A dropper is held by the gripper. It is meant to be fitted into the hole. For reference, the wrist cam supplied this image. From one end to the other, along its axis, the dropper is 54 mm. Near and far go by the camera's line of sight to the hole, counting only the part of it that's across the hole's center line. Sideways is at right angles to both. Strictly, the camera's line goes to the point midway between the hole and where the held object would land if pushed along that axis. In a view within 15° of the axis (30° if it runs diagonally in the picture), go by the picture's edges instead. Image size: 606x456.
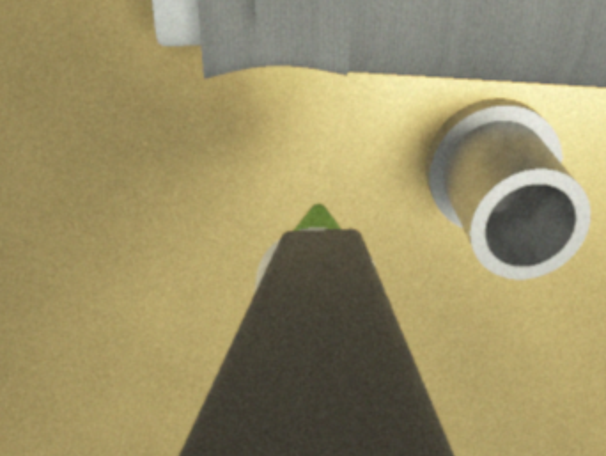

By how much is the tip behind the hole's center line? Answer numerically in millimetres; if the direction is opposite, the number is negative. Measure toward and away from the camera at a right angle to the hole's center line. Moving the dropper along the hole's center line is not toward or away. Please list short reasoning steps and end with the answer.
Tip at (318, 211), hole at (530, 226)
Gap along the axis ≈ 1.6 mm
Pushed straight in, it lands at (317, 205)
Its miss has a component of 104.0 px toward the viewer
Scale that way ≈ 7.04 px/mm
Offset = 104.0 / 7.04 = 14.8 mm
=> -14.8

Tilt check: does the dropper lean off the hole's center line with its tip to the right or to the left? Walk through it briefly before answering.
Tip at (318, 211)
10 mm back along its center line: (317, 249)
If it were straight, that would be at (325, 250)
The difference has a component of 6.2 px to the left
At about 8.89 px/mm, that's 6.2 / 8.89 = 0.7 mm
Its back end leans asin(0.7 / 10) = 4° that way, so its tip points to the right
=> right
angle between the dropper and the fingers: 0°
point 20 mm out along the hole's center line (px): (583, 309)
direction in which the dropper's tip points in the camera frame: [0.00, -0.55, 0.83]
